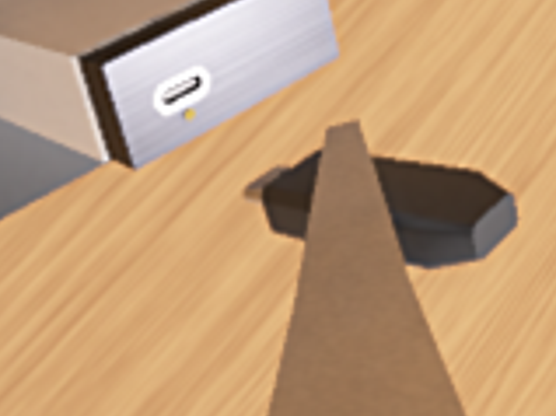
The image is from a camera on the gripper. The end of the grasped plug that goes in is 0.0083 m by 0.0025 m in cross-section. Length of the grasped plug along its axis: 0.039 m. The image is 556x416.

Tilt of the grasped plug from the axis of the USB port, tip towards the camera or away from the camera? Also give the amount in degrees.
1 degree towards

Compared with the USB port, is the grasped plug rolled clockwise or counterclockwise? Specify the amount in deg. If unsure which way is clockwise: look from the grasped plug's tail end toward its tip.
0 degrees

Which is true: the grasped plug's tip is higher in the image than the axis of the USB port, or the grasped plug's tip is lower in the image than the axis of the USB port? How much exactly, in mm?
10 mm lower

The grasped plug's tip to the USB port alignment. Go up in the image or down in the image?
up

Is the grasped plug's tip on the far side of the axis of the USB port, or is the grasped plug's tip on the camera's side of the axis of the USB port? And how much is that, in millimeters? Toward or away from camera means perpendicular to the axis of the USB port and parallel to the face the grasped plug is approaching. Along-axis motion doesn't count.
1 mm to the camera's side

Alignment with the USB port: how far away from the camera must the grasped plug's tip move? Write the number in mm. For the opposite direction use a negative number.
+1

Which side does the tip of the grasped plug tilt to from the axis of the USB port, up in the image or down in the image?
down

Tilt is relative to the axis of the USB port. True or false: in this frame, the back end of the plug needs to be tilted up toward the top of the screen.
False
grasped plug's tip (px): (262, 183)
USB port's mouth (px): (182, 90)
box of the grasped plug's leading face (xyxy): [241, 164, 282, 201]
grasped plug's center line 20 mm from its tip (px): (369, 203)
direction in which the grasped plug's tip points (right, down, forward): [-0.70, -0.02, 0.72]
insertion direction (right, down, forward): [-0.66, -0.11, 0.75]
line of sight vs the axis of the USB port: 37 degrees
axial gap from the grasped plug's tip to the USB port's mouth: 26 mm
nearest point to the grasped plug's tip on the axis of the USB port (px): (287, 118)
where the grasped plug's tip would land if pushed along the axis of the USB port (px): (160, 146)
